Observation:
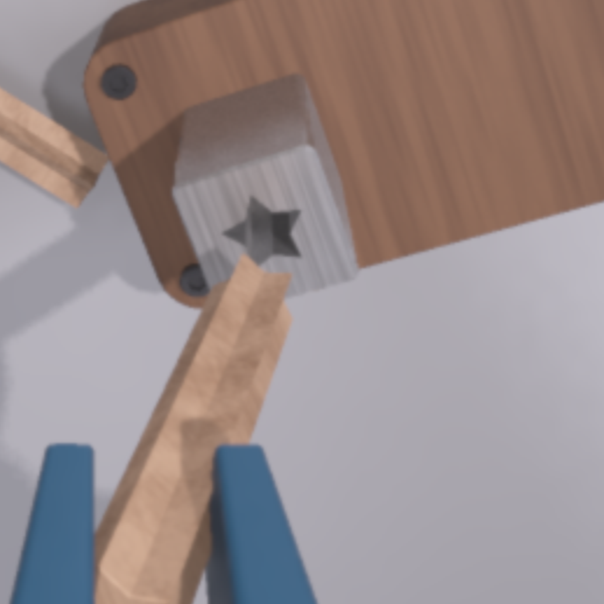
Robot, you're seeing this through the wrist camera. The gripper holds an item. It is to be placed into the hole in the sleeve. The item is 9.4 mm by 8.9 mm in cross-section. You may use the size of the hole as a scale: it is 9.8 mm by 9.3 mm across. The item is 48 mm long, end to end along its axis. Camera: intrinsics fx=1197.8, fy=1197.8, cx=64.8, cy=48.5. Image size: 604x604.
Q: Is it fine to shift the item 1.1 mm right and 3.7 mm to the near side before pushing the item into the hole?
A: No. Swing the item's rear end 13.1 degrees right and 4.1 degrees to the near side, pivoting on its leading end. Then make that move, and guide it straight in.
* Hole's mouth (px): (265, 233)
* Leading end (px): (257, 290)
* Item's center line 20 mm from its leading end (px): (212, 399)
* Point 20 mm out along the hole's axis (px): (268, 320)
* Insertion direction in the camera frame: [0.14, -0.29, 0.95]
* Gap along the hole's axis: 6.8 mm
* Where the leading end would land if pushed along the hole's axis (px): (256, 262)
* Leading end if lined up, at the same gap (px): (266, 260)
